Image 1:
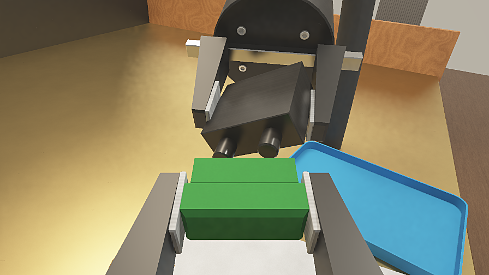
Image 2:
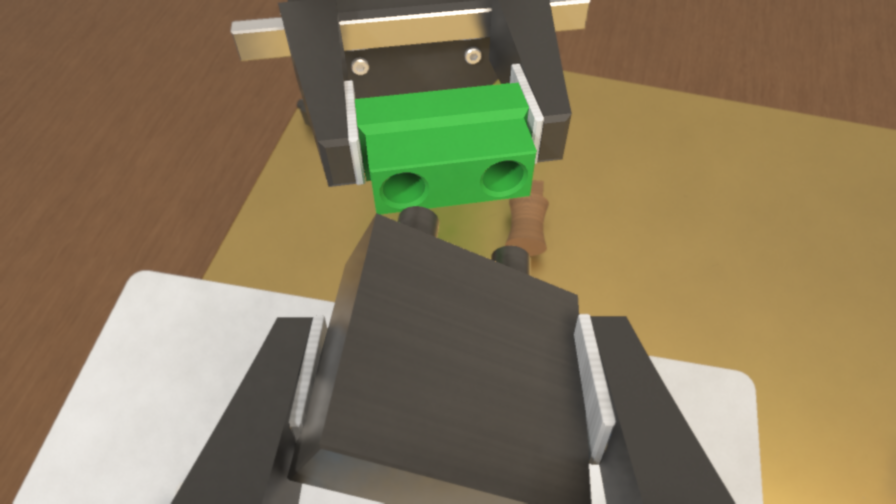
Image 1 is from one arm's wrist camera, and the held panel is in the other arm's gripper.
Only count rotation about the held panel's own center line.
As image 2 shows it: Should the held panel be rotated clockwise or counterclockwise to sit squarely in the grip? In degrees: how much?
counterclockwise, 27.3°
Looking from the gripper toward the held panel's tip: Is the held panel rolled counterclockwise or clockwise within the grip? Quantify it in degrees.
clockwise, 27.3°
